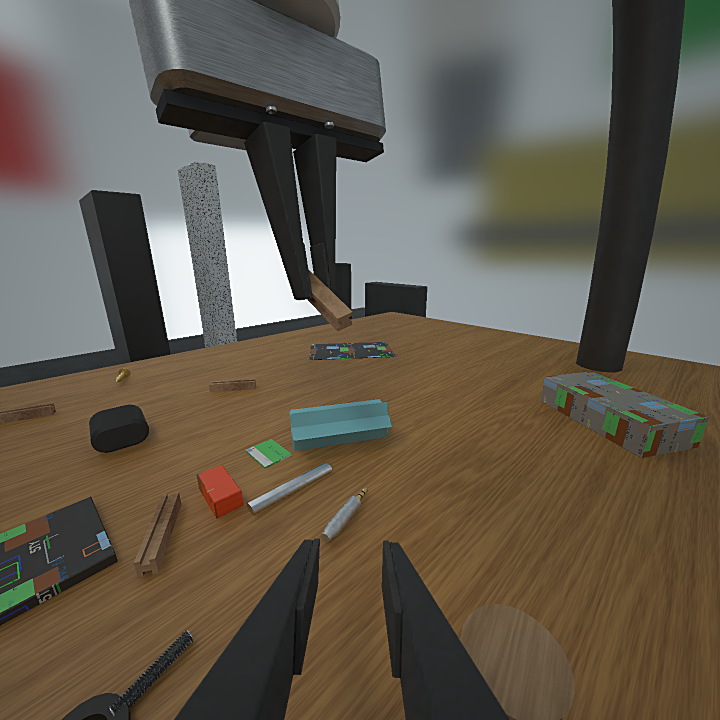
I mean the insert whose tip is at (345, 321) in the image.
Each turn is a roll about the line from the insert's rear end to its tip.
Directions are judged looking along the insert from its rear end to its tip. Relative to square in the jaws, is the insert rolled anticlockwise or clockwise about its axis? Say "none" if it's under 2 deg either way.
clockwise
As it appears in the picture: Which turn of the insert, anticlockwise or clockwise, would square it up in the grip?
clockwise
